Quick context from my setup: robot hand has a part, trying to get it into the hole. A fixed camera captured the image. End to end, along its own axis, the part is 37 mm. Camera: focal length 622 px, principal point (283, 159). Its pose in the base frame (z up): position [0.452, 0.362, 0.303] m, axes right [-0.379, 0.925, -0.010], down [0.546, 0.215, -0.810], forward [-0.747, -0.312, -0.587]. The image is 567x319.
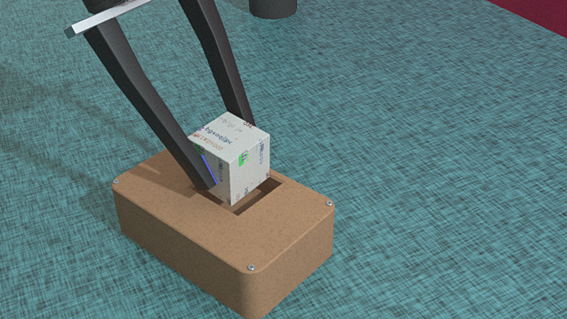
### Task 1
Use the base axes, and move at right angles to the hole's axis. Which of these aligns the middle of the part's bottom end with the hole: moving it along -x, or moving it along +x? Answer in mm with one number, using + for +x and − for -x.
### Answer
-2.5

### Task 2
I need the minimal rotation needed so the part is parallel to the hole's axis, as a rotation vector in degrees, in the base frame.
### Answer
[4, -4, 0]

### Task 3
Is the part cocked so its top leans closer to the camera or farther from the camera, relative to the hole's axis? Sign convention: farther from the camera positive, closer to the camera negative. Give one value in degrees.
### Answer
-5.1

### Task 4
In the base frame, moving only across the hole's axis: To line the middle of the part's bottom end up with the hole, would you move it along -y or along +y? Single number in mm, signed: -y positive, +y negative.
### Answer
-3.3

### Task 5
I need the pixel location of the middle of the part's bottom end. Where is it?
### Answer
(230, 178)

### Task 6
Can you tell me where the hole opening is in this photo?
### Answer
(236, 184)

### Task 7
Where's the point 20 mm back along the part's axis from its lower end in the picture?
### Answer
(229, 156)

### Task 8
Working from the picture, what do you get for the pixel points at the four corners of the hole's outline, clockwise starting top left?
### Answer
(190, 186), (235, 157), (282, 181), (237, 214)

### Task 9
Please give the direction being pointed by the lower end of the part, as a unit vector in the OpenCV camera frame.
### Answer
[-0.02, 0.76, 0.65]

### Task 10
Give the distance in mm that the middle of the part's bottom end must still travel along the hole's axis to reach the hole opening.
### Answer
5.4 mm

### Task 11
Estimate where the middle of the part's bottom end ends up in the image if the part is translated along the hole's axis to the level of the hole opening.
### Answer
(230, 185)
